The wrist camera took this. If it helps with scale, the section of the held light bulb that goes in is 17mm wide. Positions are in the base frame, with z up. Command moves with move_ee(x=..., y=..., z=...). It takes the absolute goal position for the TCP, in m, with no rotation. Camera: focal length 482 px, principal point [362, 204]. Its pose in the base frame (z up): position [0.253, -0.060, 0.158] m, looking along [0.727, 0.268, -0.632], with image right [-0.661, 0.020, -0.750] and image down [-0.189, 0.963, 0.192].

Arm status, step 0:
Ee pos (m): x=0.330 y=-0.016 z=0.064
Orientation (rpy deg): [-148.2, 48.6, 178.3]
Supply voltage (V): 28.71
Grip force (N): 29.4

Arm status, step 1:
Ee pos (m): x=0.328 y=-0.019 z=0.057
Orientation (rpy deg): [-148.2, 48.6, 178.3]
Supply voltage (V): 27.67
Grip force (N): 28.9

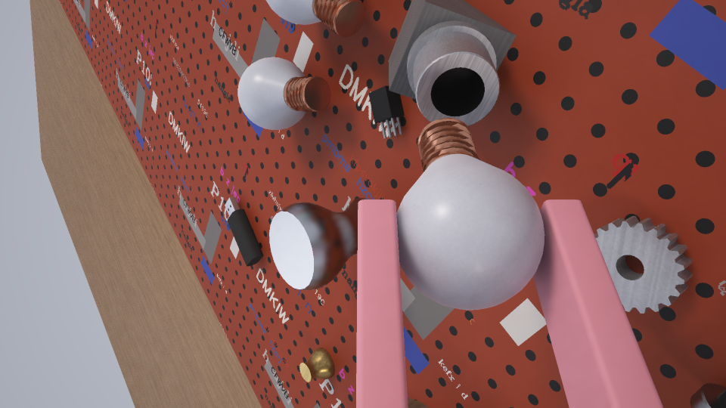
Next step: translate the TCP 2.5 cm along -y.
move_ee(x=0.328, y=-0.044, z=0.057)

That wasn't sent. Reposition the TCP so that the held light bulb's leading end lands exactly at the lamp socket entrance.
move_ee(x=0.332, y=-0.032, z=0.046)

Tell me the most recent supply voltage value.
27.67 V
